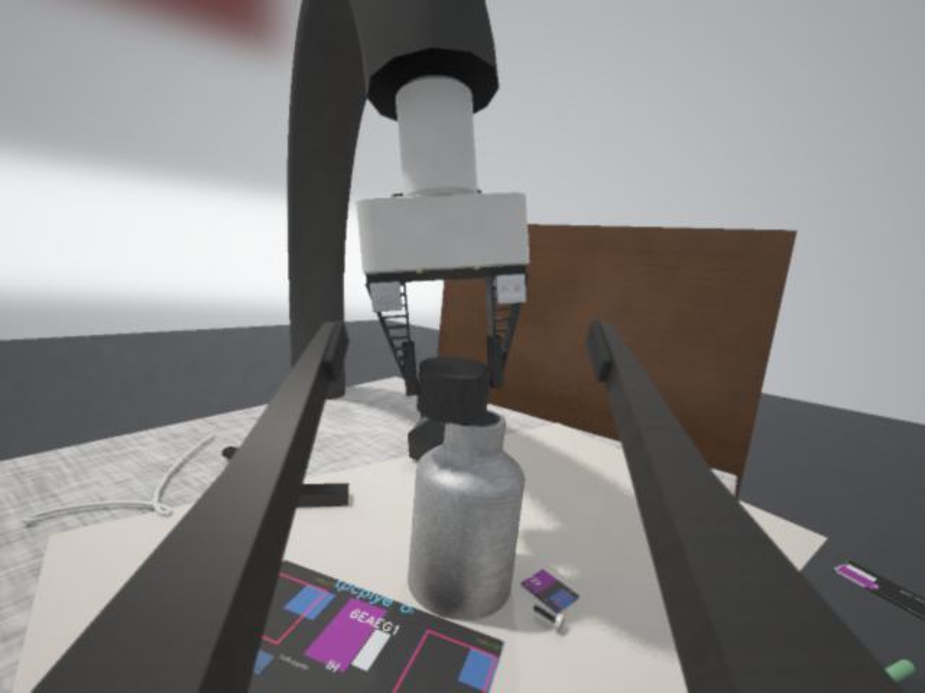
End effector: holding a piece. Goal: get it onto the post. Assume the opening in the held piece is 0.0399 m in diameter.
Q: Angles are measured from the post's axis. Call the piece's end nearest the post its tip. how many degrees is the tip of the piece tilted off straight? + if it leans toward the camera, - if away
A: -5°
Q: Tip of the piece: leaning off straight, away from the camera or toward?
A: Away
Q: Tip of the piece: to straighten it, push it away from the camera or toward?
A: Toward
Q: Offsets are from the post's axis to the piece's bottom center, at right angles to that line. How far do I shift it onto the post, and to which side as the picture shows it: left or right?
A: 16.3 mm to the right
